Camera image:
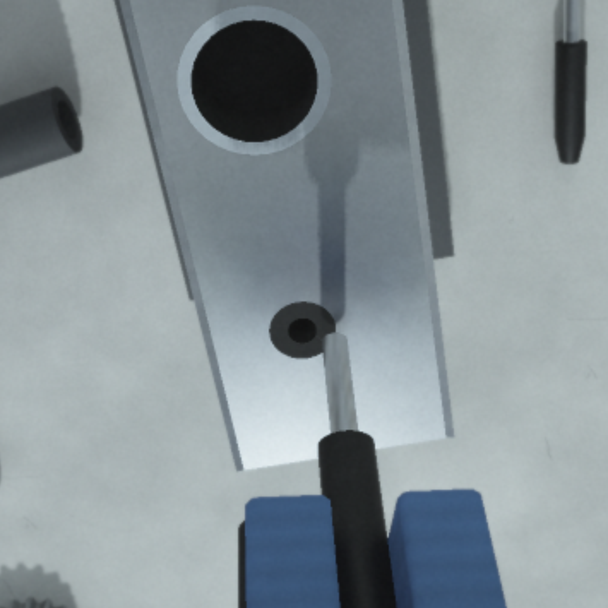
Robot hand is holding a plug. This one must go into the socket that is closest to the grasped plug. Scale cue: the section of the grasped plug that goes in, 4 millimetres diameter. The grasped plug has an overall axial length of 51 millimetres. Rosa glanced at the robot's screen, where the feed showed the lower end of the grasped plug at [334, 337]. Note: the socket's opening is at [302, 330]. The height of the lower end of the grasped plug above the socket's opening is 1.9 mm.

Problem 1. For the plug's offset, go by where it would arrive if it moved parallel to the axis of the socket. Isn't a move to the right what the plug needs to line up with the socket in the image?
No
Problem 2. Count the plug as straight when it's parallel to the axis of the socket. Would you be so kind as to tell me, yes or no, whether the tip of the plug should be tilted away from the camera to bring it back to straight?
Yes
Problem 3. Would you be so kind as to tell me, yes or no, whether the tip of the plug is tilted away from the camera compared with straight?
No
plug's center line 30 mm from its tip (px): [355, 530]
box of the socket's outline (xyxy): [287, 318, 317, 342]
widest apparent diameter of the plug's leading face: 18 px
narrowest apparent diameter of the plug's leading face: 10 px
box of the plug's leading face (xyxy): [325, 332, 343, 342]
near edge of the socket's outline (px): [300, 318]
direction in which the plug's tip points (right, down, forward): [-0.04, -0.69, 0.73]
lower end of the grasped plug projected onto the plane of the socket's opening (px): [333, 330]
